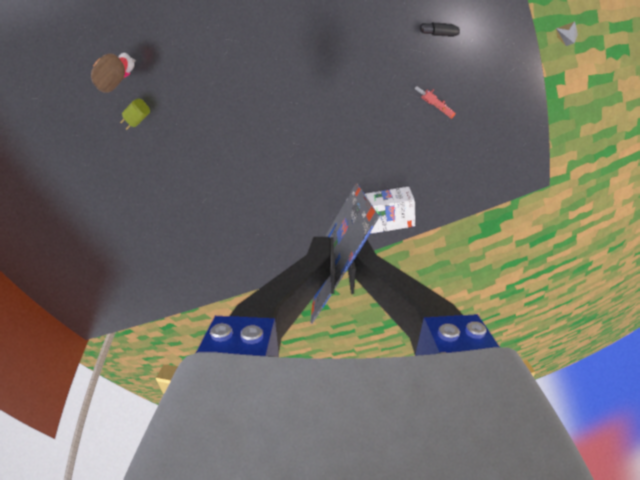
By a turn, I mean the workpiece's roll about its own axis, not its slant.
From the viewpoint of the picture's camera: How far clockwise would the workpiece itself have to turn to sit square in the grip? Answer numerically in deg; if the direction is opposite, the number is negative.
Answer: -28.3

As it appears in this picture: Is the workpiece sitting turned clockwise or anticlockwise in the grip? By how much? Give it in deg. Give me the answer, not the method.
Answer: clockwise, 28.3°

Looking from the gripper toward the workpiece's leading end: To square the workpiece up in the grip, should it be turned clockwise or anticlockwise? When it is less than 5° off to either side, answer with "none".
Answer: anticlockwise
